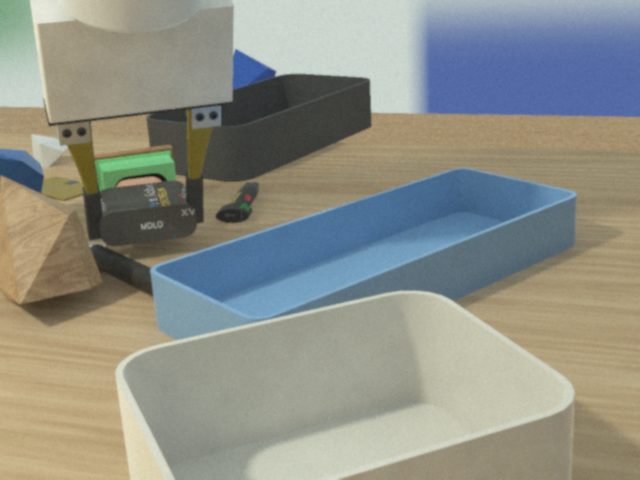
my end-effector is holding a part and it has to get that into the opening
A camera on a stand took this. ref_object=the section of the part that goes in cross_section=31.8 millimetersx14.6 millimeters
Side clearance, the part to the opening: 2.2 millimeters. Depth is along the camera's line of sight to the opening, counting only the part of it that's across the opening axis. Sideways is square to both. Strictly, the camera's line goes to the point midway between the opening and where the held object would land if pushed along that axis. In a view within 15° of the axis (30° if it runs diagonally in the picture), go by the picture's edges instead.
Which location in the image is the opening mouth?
(141, 189)

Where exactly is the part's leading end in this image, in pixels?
(139, 188)

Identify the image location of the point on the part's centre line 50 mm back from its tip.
(146, 215)

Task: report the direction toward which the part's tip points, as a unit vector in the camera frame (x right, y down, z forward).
[-0.26, -0.38, 0.89]

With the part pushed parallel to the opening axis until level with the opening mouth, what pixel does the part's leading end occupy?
(134, 179)

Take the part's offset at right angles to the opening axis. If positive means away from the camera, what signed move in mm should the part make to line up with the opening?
+9 mm

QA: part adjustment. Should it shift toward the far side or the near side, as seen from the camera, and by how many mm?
Far side, 9 mm

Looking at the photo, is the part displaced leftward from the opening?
Yes

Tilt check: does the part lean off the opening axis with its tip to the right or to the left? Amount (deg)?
Right, 6 degrees

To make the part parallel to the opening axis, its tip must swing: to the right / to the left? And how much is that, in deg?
Left, 6 degrees

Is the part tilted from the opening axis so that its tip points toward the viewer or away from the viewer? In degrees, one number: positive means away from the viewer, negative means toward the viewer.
-2

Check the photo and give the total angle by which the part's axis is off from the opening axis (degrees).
6 degrees
